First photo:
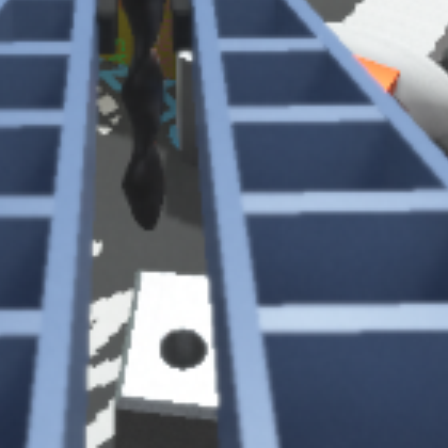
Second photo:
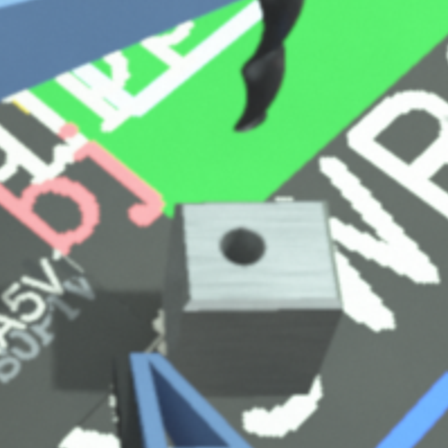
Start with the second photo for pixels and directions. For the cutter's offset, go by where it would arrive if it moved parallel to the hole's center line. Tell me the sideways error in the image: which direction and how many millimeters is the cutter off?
Left, 2.6 mm
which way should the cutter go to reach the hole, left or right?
right
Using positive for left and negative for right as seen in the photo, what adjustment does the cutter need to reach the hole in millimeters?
-2.6 mm
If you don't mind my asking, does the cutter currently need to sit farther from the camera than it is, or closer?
closer
